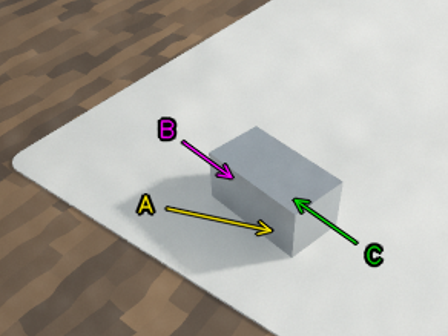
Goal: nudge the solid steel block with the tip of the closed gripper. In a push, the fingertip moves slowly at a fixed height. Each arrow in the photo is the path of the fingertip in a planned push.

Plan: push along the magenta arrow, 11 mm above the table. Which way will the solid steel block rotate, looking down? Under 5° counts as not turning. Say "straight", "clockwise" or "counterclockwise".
counterclockwise
